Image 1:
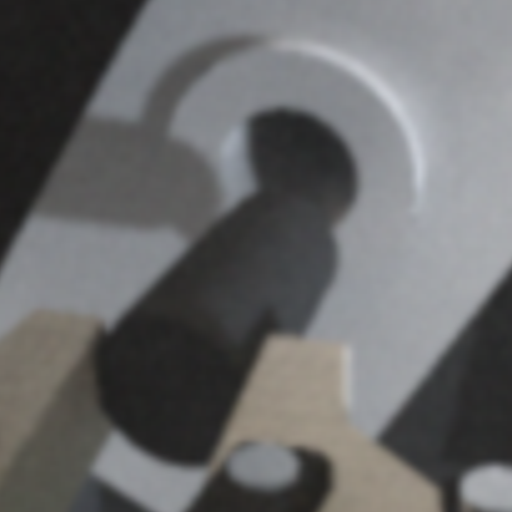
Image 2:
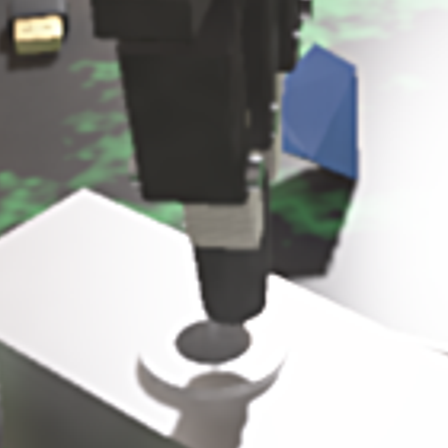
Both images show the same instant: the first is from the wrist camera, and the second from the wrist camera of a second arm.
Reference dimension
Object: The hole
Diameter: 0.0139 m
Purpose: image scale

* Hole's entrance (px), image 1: [289, 175]
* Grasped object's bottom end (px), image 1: [280, 247]
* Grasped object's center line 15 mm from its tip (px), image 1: [220, 327]
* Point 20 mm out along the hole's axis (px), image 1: [230, 272]
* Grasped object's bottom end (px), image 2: [234, 302]
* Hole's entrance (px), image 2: [213, 341]
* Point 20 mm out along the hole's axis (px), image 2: [207, 244]
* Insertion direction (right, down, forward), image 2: [0.05, 0.80, 0.59]
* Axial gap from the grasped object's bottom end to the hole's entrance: 8 mm
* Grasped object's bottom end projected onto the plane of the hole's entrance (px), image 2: [236, 338]
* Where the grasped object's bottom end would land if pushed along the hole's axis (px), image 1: [300, 211]
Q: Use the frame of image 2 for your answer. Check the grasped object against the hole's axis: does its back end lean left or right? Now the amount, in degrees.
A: Left, 1°
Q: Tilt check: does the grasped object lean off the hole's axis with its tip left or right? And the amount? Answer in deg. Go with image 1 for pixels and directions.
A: Right, 5°
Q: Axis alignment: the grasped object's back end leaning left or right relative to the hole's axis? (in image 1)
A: Left
